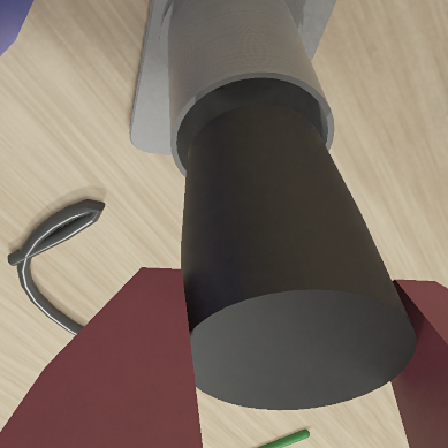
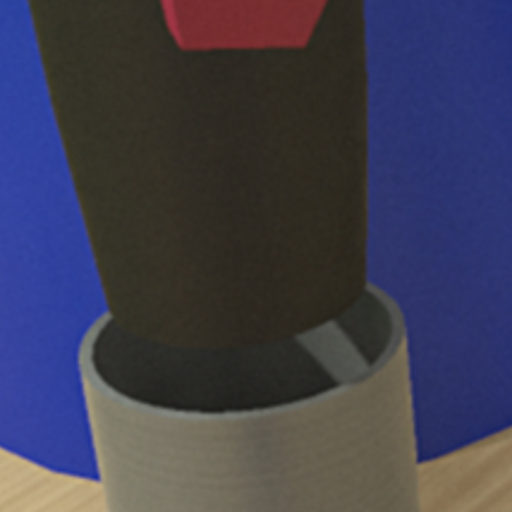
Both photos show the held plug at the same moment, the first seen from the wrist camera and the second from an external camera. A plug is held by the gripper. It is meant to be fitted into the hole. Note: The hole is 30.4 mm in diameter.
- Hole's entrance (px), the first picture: [251, 141]
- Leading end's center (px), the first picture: [253, 159]
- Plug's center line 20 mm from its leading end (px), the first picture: [269, 236]
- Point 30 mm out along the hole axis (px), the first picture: [275, 257]
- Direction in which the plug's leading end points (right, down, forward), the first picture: [0.03, -0.66, 0.75]
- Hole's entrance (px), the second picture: [243, 336]
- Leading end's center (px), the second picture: [237, 285]
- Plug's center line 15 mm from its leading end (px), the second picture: [219, 146]
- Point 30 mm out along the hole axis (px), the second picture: [205, 54]
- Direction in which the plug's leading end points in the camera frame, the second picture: [0.03, 0.85, 0.53]
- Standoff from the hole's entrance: 5.6 mm
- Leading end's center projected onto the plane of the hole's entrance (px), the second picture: [244, 335]
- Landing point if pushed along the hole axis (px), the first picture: [249, 141]

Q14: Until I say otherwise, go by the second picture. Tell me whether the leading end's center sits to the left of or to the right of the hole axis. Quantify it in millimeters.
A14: 0.1 mm right

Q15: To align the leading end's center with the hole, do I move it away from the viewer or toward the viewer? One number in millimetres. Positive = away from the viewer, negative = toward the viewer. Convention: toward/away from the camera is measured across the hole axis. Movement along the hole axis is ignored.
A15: -0.3

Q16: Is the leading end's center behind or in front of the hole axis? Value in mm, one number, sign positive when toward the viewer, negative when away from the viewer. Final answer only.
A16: -0.3
